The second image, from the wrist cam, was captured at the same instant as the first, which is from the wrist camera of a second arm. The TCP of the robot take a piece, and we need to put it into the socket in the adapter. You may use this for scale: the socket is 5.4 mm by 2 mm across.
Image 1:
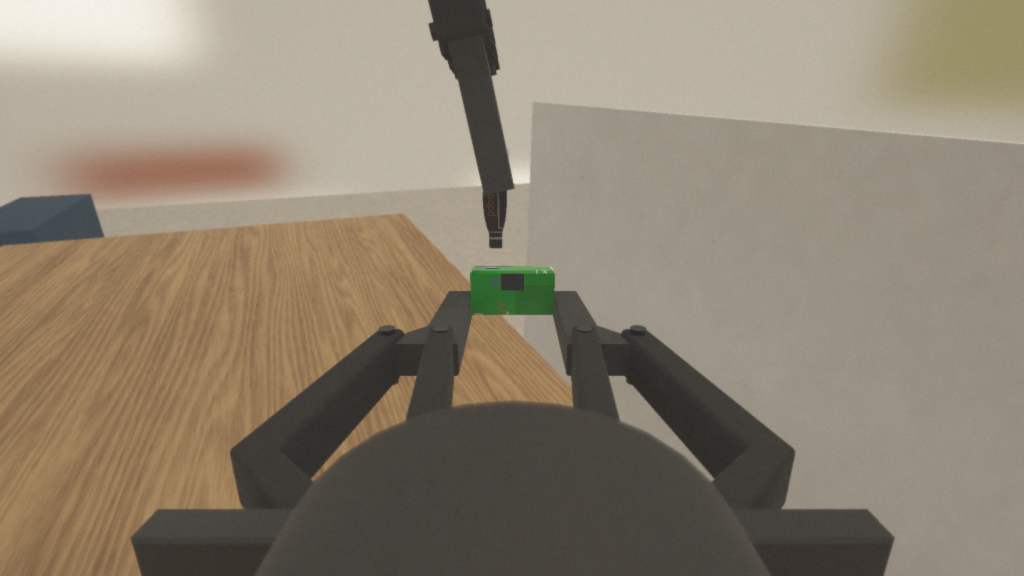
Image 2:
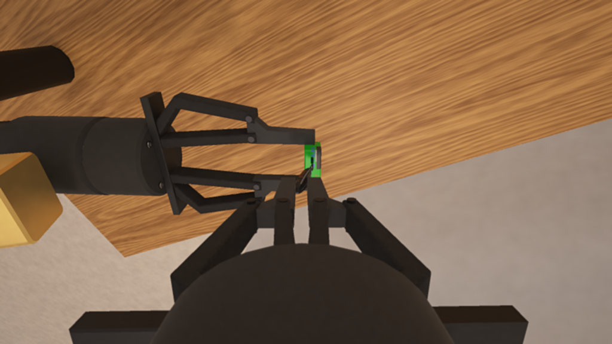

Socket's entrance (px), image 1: [492, 268]
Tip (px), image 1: [495, 247]
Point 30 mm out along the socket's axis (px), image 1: [492, 183]
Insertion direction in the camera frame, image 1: [0.00, 0.98, 0.20]
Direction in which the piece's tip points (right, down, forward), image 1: [0.00, 0.86, 0.51]
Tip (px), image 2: [312, 166]
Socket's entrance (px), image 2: [312, 160]
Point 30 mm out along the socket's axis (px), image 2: [313, 182]
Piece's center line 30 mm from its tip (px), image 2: [297, 189]
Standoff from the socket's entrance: 7.5 mm
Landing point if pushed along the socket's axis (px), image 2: [312, 161]
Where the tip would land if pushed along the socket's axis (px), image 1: [496, 268]
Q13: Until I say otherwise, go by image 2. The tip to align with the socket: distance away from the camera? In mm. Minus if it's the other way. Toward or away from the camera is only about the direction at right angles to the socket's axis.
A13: -1.1
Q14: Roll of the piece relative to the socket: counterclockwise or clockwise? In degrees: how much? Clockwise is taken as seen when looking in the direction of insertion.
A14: Can't tell exactly from this view: probably between 4° clockwise and 31° counterclockwise. A closer look or another angle would help.
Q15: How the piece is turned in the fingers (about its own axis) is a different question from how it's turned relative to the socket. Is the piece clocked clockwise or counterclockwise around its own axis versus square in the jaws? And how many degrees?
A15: Unclear from this view: probably between 6° clockwise and 29° counterclockwise. A closer look or another angle would help.
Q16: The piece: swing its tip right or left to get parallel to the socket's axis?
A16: Left
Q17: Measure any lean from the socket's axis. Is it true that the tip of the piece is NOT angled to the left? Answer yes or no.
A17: yes
